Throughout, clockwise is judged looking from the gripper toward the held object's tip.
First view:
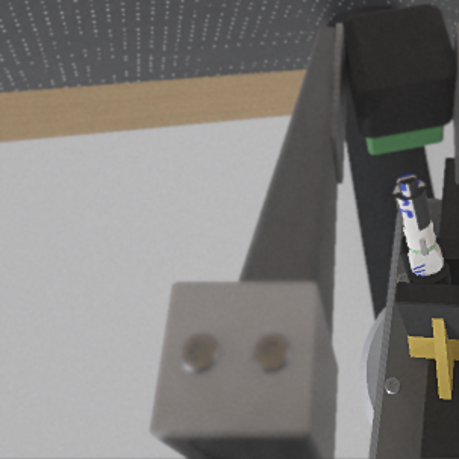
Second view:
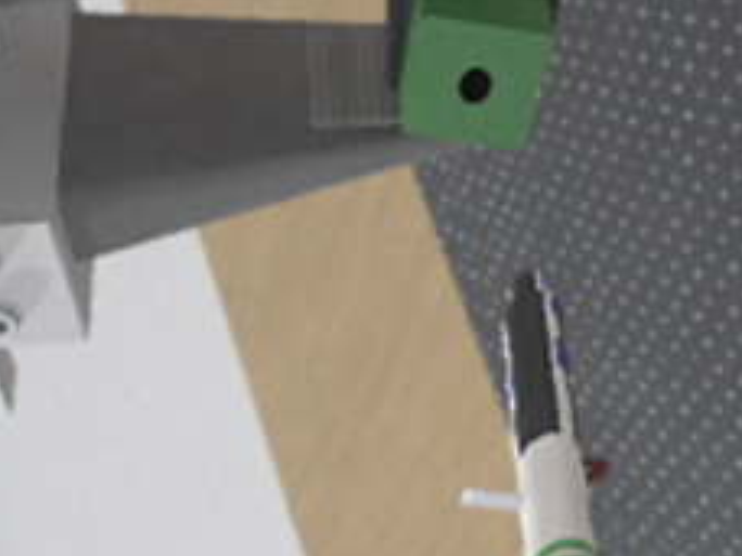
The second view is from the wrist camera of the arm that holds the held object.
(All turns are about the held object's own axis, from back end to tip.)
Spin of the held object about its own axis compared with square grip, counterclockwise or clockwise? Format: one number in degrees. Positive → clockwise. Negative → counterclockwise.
19
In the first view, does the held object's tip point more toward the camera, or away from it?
toward
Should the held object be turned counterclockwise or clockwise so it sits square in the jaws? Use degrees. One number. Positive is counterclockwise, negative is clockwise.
19
